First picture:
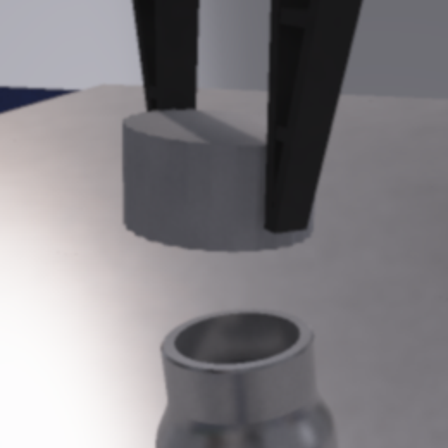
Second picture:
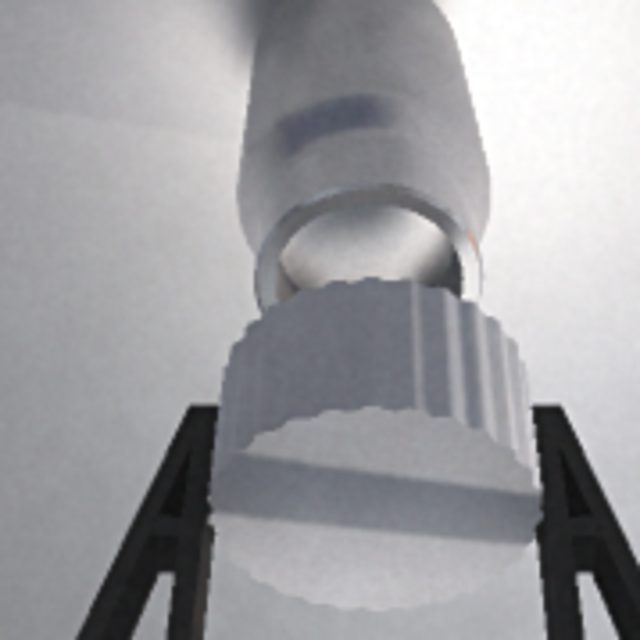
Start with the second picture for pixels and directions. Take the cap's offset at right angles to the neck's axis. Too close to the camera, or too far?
Too close.
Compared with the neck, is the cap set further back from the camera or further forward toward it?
Further forward
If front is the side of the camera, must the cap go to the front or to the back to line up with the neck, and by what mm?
To the back, 2 mm.
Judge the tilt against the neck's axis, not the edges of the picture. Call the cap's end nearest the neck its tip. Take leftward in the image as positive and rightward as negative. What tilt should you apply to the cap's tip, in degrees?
2°
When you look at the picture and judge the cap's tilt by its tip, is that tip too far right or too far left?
The tip is too far right.
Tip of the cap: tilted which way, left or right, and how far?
2° to the right
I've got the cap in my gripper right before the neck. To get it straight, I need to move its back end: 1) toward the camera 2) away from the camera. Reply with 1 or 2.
1
